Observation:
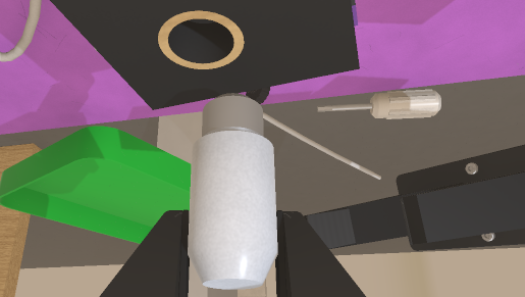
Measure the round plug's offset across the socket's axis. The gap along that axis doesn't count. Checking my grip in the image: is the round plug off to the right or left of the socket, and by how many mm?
Right, 9 mm
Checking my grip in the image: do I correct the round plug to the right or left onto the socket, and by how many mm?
Left, 9 mm
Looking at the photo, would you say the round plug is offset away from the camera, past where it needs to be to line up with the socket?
Yes
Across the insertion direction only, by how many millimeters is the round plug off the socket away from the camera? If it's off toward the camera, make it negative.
+13 mm
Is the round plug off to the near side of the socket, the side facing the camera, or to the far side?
far
